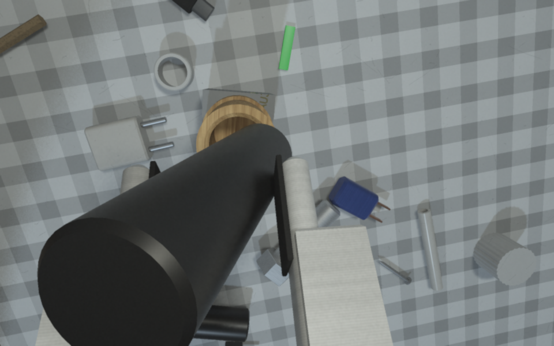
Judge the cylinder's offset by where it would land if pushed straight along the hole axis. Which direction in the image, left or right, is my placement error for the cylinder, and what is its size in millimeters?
Right, 9.8 mm
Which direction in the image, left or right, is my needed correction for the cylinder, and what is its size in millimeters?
Left, 9.8 mm
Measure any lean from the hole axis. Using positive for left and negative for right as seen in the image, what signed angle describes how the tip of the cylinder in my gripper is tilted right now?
-17°
